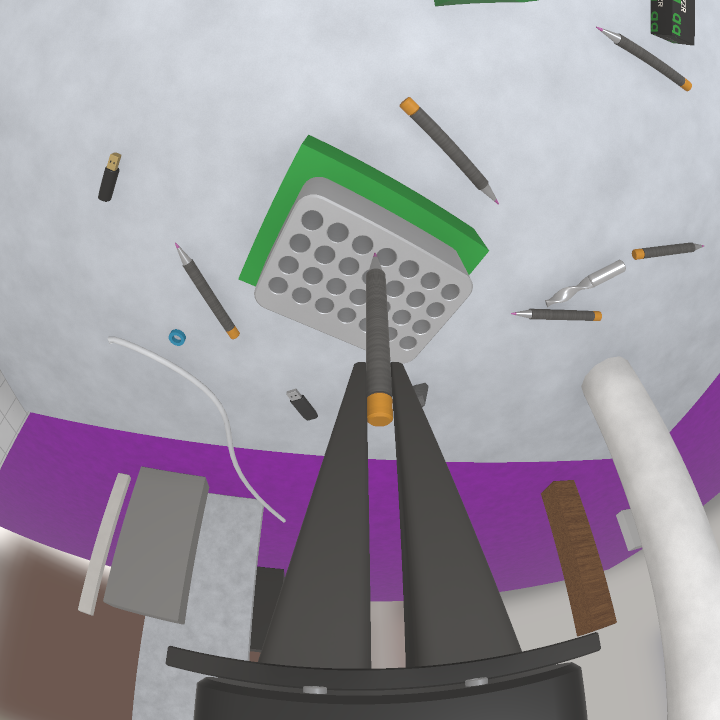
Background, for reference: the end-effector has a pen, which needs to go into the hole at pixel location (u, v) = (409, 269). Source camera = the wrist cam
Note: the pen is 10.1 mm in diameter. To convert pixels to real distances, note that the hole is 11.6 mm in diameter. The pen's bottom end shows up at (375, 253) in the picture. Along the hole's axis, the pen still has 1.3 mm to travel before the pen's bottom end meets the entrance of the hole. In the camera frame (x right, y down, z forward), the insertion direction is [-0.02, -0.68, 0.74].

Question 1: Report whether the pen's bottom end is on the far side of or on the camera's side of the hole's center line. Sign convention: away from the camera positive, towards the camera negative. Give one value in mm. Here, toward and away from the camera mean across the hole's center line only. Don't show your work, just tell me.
-15.3
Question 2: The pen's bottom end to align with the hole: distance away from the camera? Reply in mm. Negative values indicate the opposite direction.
15.3
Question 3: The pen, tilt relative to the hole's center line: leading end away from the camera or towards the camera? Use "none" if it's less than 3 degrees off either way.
Towards
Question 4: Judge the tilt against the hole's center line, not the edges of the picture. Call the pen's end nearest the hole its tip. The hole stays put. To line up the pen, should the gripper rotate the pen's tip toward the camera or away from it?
Rotate the tip 9° away from the camera.
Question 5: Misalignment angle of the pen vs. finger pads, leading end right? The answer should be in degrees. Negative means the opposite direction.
1
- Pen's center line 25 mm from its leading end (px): (375, 281)
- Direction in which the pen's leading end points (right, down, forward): [0.01, -0.79, 0.62]
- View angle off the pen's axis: 36 degrees
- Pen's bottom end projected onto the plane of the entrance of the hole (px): (374, 252)
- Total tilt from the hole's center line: 10 degrees
